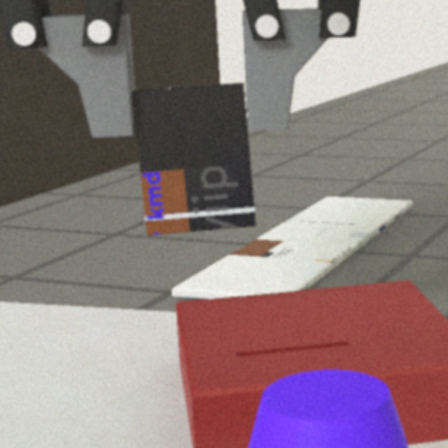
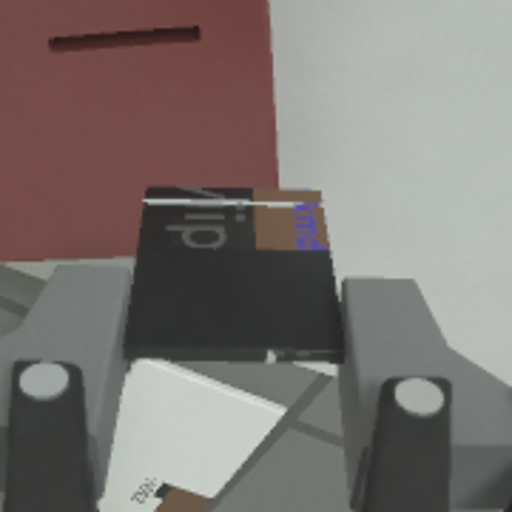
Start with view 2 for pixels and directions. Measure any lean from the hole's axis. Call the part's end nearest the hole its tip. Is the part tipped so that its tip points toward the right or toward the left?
Its tip points toward the left.
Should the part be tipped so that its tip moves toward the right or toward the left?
Its tip should move toward the right.
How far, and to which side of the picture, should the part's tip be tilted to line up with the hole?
2° to the right
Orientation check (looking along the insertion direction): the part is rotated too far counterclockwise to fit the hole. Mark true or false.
False
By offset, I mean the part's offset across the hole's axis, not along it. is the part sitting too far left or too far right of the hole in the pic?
too far right
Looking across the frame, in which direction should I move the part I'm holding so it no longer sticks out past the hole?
To the left.
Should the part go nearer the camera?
Yes
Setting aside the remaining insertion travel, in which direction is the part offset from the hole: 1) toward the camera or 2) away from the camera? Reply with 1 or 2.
2
